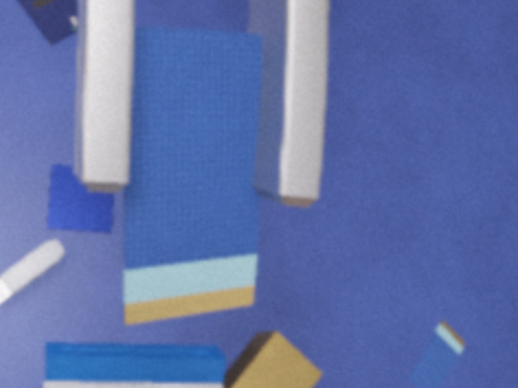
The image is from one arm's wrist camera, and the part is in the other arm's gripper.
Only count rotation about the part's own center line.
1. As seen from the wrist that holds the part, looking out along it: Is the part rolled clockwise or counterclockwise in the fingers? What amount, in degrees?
Counterclockwise, 17 degrees
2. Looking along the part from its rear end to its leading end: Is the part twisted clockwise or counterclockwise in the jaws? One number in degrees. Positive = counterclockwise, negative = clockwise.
17
